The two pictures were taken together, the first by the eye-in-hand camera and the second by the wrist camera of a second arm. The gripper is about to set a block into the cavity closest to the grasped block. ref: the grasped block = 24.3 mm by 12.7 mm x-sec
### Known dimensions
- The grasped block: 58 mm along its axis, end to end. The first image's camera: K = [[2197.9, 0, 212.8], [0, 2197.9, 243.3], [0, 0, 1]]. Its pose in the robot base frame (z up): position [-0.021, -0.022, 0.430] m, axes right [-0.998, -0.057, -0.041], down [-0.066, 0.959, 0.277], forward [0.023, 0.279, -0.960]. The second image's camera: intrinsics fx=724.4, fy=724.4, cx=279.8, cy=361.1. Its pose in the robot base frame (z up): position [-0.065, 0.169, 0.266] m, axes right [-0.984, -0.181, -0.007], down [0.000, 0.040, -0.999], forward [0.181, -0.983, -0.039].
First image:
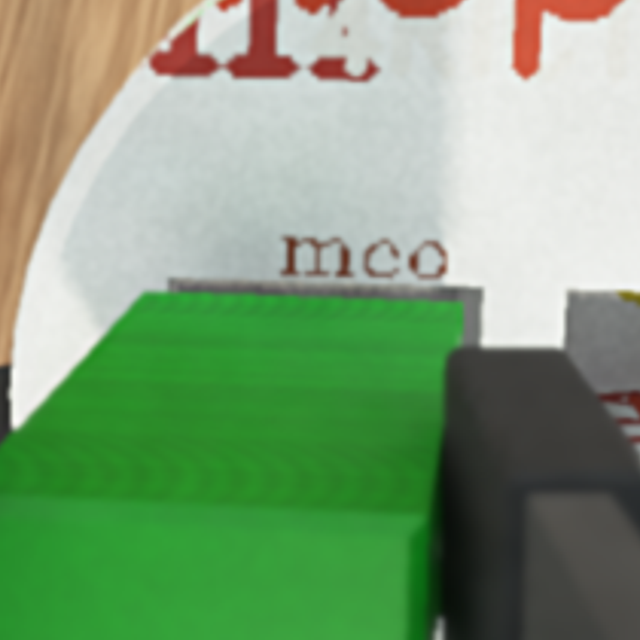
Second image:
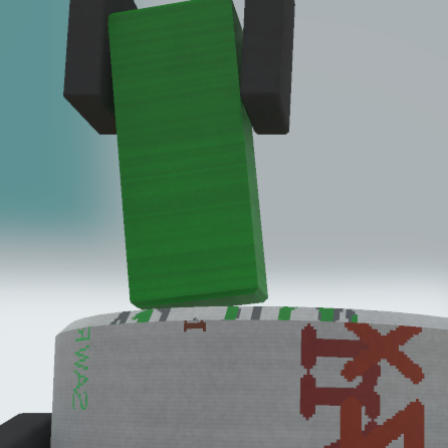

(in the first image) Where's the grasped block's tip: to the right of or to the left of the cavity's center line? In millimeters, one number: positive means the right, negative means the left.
-1.8
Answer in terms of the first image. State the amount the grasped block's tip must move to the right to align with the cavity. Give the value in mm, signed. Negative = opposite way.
+1.8
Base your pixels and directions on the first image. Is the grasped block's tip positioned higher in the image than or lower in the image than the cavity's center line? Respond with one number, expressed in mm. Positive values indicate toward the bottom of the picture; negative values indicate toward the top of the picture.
-0.7
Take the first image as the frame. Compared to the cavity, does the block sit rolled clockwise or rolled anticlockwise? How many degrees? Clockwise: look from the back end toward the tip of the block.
Anticlockwise, 1°
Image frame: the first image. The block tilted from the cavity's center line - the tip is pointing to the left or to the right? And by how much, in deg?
Right, 7°
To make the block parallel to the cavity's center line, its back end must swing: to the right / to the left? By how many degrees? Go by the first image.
Right, 7°
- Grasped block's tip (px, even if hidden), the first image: [302, 375]
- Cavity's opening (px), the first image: [323, 365]
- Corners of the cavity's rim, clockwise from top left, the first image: [167, 277], [484, 286], [477, 452], [164, 442]
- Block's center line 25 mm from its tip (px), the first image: [262, 461]
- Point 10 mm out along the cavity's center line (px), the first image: [325, 394]
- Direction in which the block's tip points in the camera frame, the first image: [0.14, -0.17, 0.98]
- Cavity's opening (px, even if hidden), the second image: [209, 339]
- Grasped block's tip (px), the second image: [201, 304]
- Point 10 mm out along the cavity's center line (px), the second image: [210, 287]
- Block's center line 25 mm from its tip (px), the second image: [190, 179]
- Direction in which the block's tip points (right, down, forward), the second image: [0.10, 0.99, -0.08]
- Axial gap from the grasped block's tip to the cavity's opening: 6.7 mm
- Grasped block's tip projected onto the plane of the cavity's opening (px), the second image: [200, 339]
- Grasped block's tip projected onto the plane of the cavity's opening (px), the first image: [300, 356]
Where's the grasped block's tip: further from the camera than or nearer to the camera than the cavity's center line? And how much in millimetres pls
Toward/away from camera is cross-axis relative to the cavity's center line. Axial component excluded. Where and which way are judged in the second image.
Further, 1.0 mm
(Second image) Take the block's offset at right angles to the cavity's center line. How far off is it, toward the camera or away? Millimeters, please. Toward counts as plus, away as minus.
-1.0 mm
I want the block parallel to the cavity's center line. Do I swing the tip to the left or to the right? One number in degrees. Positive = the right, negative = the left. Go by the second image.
-6
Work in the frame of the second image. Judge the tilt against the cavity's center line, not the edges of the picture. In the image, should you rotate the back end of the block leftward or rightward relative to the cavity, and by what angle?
Rightward, 6°
